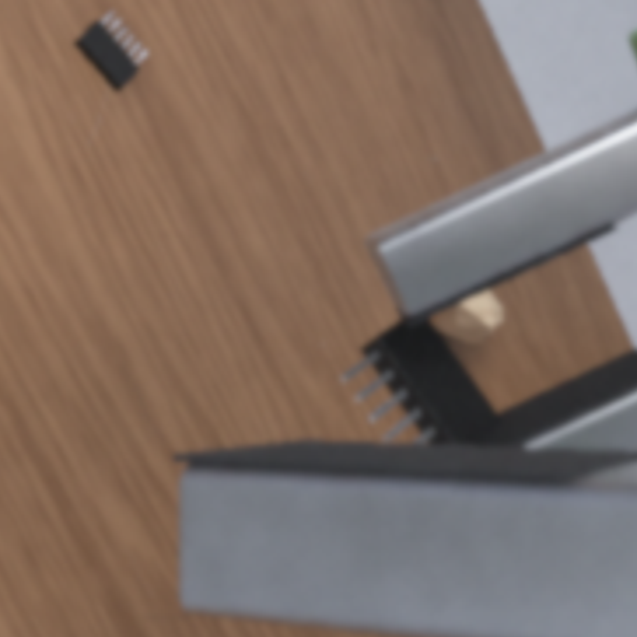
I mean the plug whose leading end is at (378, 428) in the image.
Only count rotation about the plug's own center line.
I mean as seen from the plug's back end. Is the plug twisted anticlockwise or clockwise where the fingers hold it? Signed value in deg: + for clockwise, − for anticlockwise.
14

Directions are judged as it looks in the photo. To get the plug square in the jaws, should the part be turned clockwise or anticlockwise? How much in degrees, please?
Clockwise, 14°

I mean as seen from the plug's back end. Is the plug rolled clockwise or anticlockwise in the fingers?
Clockwise

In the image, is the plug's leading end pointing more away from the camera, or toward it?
Toward
